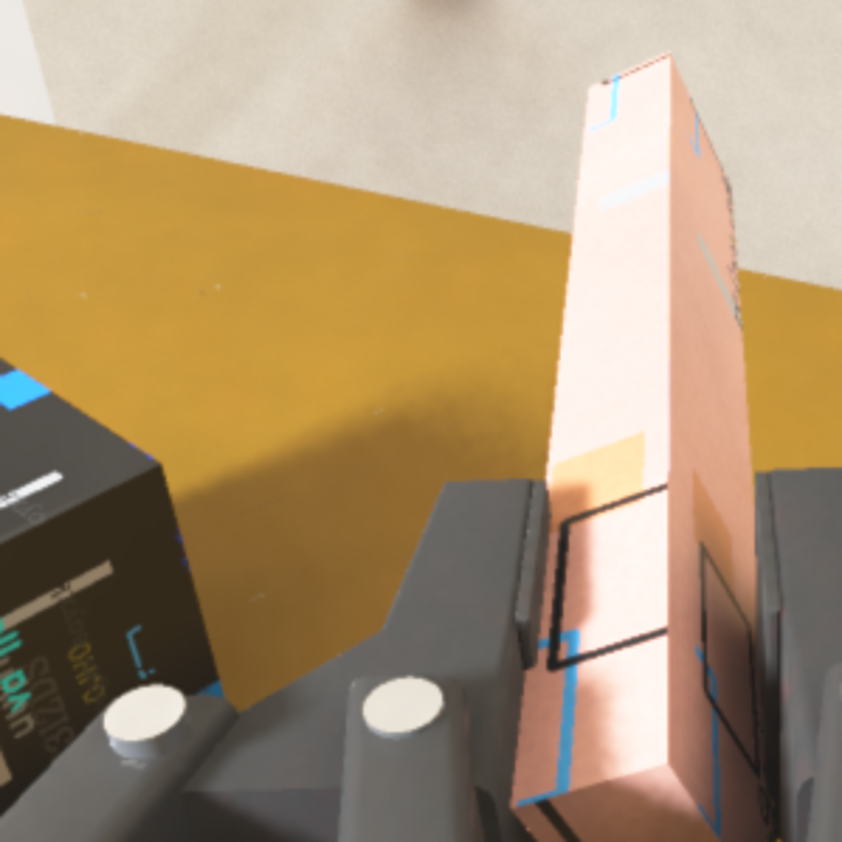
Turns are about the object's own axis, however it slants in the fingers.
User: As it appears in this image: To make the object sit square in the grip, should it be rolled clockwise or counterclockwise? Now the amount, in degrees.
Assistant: Clockwise, 22°
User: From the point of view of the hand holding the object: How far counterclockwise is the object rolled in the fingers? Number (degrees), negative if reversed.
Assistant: 22
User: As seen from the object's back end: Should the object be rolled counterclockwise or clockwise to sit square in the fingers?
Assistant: Clockwise
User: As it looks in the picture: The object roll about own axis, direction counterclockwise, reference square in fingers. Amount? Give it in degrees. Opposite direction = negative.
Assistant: 22
